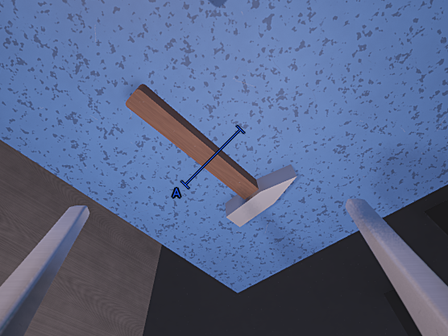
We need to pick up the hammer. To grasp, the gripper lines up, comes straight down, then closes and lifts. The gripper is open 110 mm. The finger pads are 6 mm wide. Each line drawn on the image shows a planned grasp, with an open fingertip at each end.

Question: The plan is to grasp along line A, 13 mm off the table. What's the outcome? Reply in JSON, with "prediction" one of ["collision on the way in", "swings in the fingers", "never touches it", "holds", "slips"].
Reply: {"prediction": "swings in the fingers"}
